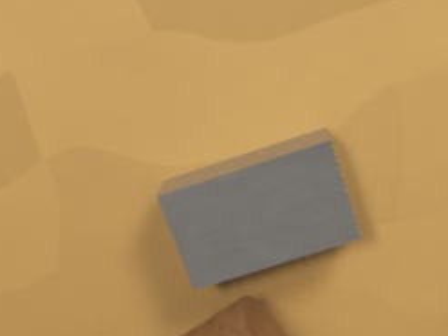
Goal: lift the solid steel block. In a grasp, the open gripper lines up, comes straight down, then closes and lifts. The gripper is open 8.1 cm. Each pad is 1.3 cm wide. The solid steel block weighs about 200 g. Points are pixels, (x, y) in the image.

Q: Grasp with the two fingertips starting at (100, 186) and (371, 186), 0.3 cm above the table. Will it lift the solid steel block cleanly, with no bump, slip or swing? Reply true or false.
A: true
